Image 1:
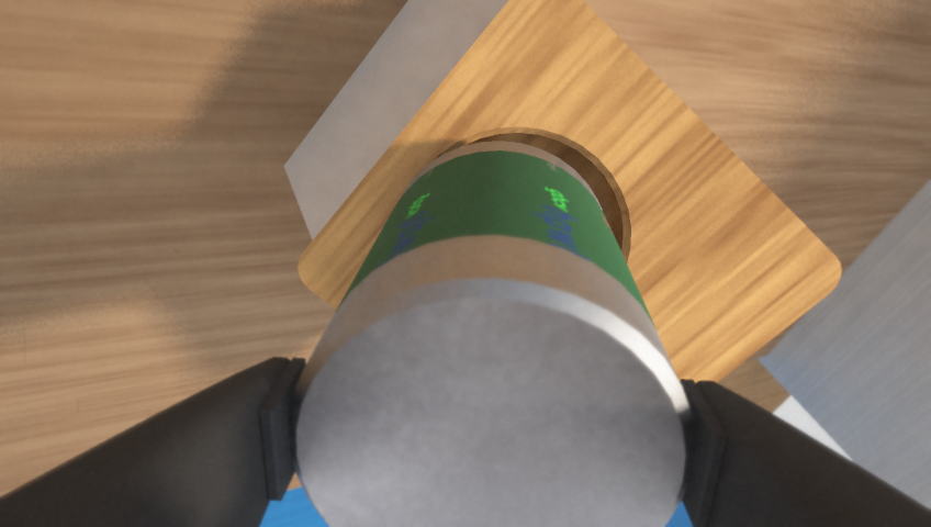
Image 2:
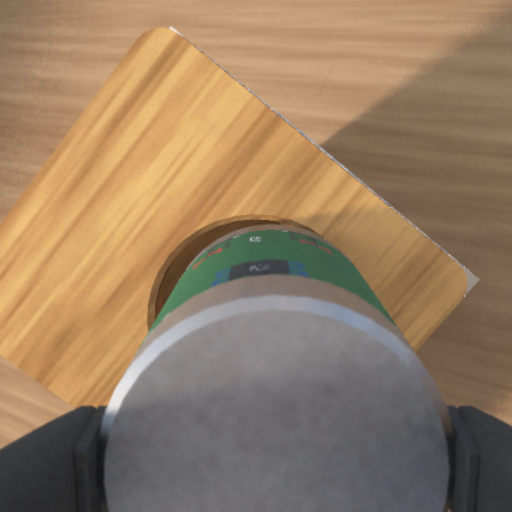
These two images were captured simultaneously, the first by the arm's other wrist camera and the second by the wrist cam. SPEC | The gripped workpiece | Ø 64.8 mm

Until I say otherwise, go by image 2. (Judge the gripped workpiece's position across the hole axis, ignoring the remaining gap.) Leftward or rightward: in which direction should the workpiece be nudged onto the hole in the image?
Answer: Leftward
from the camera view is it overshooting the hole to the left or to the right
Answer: to the right
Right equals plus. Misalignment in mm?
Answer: 5.1 mm
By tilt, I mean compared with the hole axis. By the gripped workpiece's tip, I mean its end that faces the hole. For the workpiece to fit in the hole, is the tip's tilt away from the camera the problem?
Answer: Yes
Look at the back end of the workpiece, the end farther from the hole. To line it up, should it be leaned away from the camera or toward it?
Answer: Away
